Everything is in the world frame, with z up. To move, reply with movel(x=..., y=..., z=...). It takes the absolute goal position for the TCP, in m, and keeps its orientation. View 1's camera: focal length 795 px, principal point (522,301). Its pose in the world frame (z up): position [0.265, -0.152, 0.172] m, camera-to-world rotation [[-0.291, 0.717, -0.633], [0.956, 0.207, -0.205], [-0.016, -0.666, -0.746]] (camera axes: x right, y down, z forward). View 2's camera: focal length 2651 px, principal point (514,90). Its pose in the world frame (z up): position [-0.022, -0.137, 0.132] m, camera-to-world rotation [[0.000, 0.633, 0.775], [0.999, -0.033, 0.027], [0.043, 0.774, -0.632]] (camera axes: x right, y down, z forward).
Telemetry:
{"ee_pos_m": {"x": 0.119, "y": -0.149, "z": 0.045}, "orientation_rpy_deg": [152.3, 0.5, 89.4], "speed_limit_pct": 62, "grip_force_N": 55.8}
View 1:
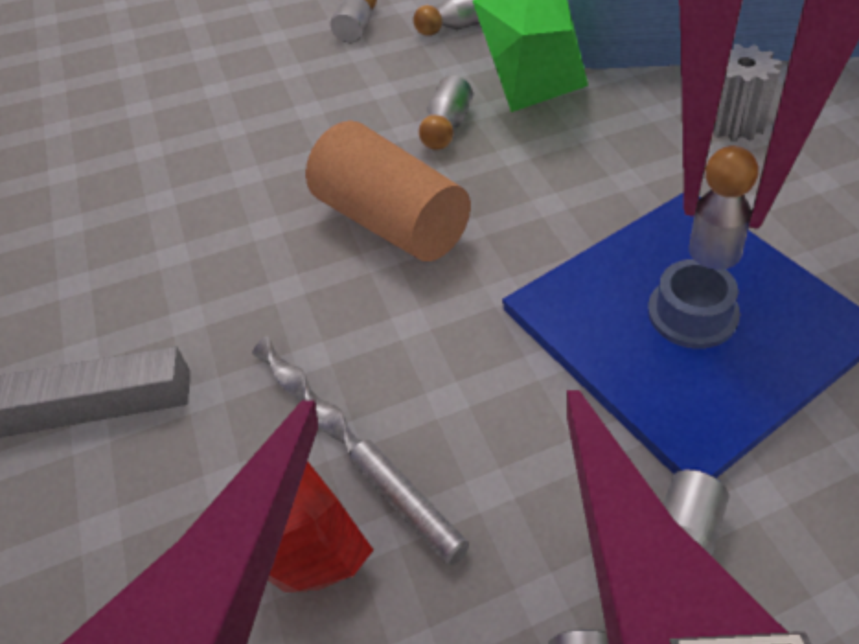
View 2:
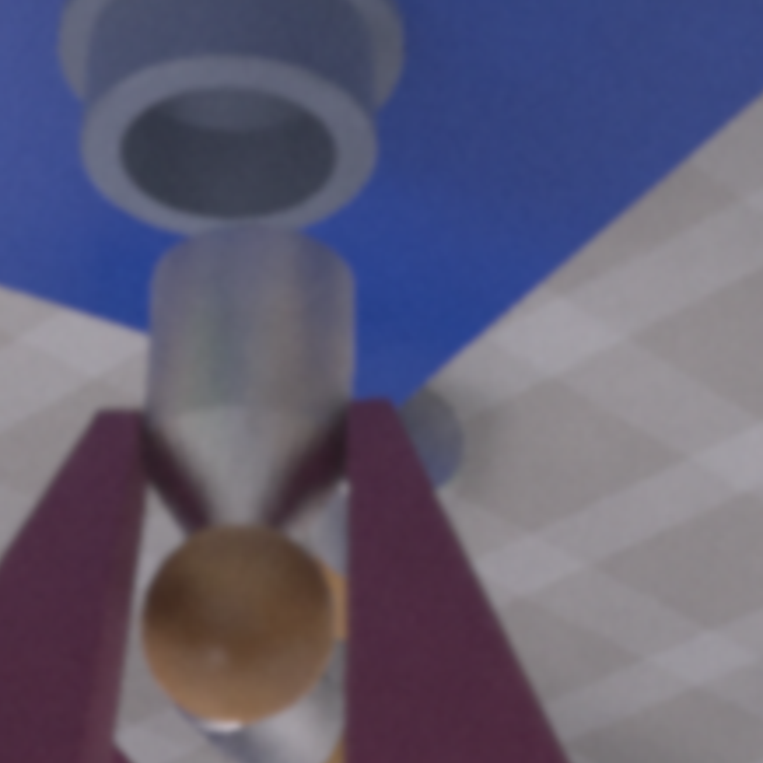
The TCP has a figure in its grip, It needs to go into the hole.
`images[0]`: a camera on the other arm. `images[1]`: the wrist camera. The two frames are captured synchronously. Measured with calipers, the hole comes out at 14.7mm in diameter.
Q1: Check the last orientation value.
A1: [152.3, 0.5, 89.4]
